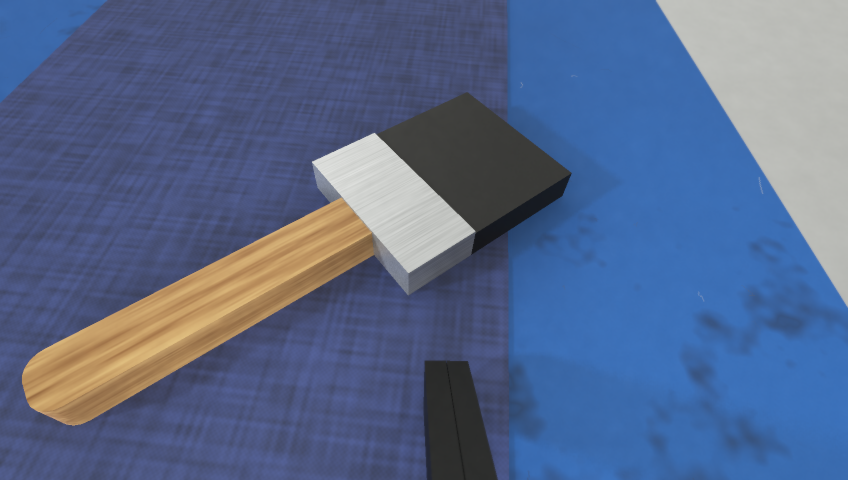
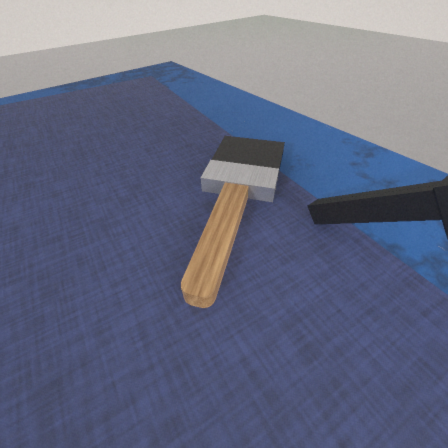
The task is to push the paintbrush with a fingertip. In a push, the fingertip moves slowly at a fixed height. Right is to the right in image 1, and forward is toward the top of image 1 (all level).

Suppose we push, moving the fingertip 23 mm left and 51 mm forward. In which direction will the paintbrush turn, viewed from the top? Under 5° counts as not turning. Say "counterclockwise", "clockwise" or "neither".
neither

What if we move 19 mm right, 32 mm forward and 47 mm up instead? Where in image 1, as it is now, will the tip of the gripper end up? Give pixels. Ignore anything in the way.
[539, 169]
